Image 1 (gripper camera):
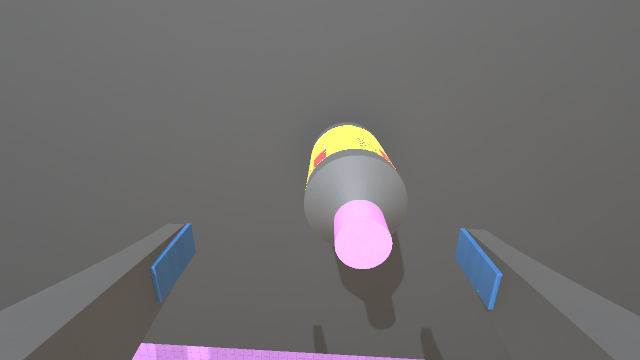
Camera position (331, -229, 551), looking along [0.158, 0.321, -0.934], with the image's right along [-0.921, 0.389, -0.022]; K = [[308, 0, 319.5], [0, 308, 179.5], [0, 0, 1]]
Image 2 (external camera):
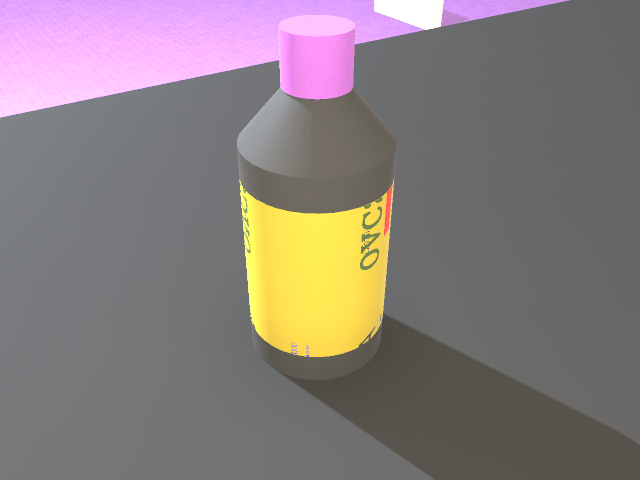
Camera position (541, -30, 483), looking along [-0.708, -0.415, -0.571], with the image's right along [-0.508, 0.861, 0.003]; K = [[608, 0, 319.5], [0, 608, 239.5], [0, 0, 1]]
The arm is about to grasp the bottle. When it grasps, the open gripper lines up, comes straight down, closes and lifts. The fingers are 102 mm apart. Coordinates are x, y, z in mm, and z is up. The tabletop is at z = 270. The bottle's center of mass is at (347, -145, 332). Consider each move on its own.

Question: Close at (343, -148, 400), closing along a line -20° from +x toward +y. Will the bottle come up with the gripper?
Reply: Yes

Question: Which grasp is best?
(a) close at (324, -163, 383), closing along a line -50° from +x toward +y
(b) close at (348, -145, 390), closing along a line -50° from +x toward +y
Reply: (b)

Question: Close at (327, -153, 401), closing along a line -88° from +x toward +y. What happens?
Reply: A finger catches its edge, and pushes it aside.

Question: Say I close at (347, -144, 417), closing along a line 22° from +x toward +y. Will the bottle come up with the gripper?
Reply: Yes

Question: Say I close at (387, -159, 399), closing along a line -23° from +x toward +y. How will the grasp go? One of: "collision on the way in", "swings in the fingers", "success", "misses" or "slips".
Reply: collision on the way in

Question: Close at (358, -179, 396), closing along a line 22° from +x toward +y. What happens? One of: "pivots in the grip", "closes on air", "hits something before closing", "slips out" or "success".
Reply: closes on air

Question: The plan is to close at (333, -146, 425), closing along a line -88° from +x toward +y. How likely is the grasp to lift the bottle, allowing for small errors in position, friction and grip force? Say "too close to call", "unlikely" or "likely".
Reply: unlikely
